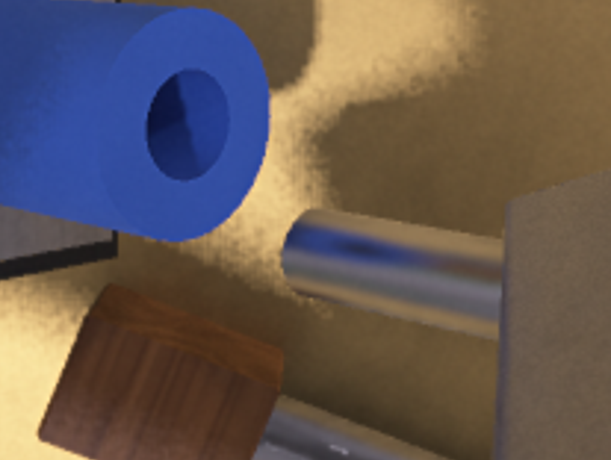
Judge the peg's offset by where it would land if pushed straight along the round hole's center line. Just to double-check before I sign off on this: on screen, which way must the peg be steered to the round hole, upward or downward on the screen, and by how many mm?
Upward, 8.6 mm
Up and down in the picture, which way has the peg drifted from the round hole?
Down
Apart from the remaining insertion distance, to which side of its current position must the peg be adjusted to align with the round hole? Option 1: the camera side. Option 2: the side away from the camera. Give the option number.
1
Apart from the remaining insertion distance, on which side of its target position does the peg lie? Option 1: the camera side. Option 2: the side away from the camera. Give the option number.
2
